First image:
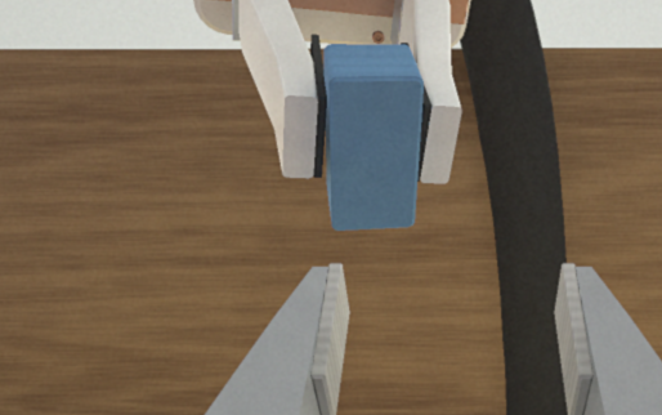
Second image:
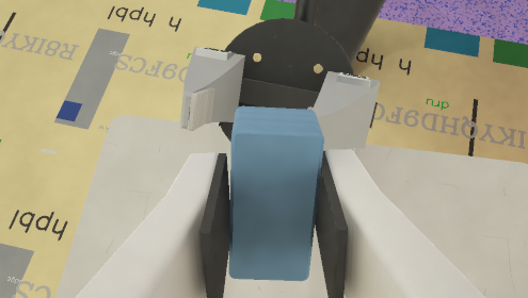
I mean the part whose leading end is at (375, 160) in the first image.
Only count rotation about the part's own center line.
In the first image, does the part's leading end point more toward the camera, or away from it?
toward
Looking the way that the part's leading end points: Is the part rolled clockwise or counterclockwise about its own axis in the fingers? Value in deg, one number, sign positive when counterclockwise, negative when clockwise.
-4.7
